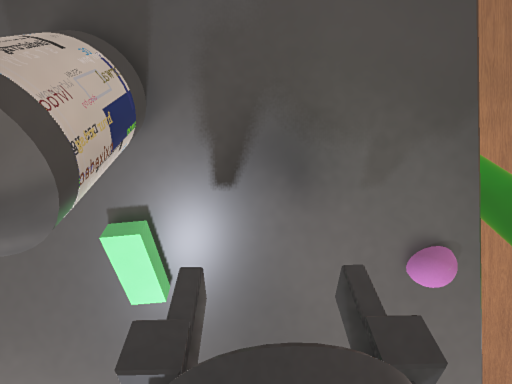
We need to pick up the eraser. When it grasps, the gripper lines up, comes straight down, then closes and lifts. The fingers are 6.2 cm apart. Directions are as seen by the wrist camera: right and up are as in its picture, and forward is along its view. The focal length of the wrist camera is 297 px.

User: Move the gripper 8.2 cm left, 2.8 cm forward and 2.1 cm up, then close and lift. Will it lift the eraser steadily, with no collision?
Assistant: Yes

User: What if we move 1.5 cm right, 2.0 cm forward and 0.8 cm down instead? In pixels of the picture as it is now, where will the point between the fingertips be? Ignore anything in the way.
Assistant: (297, 286)

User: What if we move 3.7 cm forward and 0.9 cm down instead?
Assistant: (268, 277)

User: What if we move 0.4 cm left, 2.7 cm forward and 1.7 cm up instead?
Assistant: (262, 236)

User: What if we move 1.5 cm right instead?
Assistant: (303, 282)

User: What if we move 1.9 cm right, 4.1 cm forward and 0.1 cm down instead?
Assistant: (299, 262)

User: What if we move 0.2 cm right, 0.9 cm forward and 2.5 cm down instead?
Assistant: (275, 327)
